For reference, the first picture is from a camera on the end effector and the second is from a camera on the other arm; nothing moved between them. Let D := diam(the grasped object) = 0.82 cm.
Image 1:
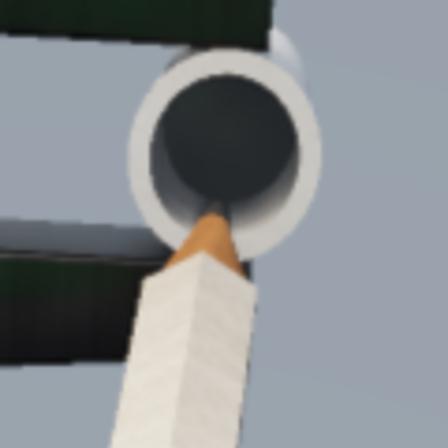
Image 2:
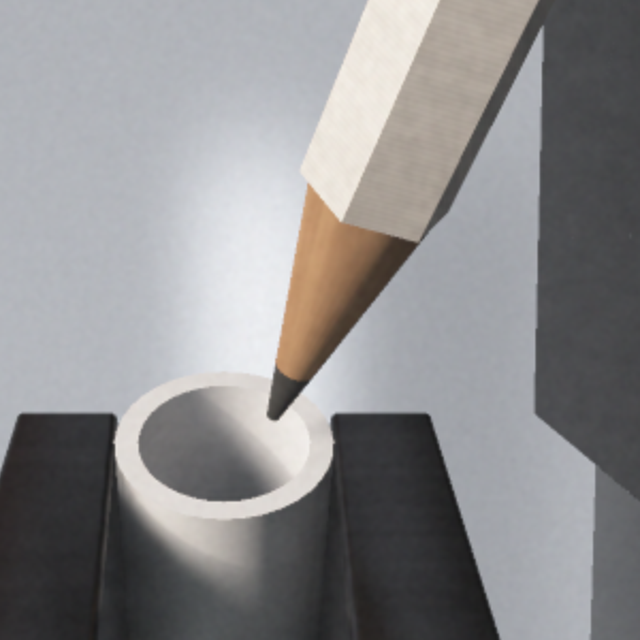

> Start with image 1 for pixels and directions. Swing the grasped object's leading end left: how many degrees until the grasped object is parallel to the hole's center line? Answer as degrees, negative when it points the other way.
2
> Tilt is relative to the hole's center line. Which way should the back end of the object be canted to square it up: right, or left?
It should be canted right.
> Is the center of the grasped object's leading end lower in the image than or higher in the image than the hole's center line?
Lower
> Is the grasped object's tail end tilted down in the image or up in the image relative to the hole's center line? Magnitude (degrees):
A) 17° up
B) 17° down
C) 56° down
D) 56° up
B
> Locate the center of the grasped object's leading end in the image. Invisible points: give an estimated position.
(216, 207)
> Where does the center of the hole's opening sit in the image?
(224, 158)
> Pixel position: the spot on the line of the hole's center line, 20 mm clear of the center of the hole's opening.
(218, 186)
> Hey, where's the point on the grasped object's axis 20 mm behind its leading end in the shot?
(194, 340)
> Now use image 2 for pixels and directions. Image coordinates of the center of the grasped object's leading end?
(273, 416)
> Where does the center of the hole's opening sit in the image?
(223, 441)
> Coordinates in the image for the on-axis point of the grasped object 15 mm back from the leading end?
(364, 214)
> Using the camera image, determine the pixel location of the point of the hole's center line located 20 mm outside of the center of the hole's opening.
(223, 149)
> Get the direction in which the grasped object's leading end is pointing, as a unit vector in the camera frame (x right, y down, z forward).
[-0.29, 0.67, 0.69]
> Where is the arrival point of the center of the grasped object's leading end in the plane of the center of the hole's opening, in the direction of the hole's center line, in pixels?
(272, 444)
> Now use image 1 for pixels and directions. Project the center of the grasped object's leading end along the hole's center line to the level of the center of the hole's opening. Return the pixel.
(217, 204)
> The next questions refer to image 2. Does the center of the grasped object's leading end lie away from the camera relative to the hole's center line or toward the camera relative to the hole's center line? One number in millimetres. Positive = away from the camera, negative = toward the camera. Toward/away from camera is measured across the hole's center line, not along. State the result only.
-0.2
